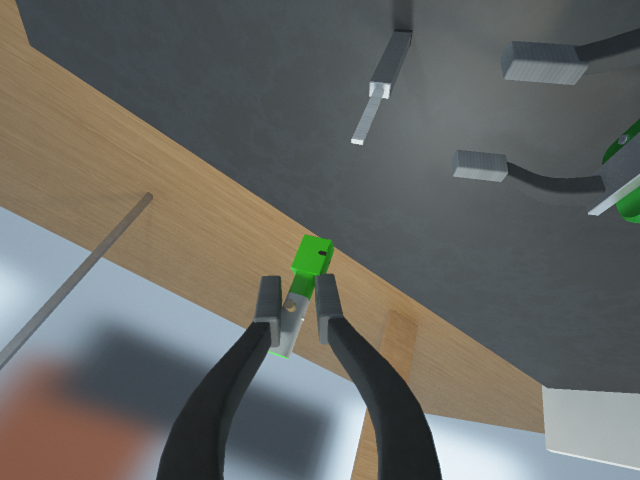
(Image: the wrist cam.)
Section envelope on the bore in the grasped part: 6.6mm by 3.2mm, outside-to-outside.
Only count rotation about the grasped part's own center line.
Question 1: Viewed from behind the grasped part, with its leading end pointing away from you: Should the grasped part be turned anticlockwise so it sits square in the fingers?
No

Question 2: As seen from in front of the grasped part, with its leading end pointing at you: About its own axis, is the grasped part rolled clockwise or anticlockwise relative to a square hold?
Clockwise

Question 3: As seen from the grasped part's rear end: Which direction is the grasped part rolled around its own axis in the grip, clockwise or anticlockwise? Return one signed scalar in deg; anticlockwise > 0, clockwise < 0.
13.2

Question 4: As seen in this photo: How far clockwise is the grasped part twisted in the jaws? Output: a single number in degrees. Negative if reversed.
-13.2
